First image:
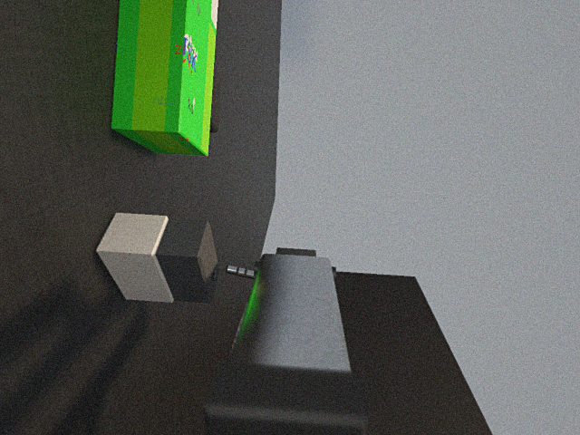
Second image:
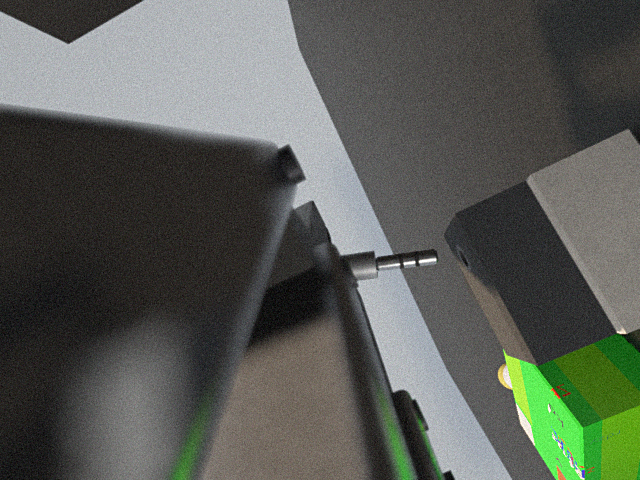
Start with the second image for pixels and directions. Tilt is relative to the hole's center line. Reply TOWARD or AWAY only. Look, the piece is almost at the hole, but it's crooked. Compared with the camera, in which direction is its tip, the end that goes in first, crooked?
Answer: TOWARD
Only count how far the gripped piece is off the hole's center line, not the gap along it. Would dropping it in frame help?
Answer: Yes
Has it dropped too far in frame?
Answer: No
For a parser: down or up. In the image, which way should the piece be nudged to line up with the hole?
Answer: down
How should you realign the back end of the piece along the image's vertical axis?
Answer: Tilt it down
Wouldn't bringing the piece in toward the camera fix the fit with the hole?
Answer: Yes
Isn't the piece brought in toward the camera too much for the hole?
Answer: No
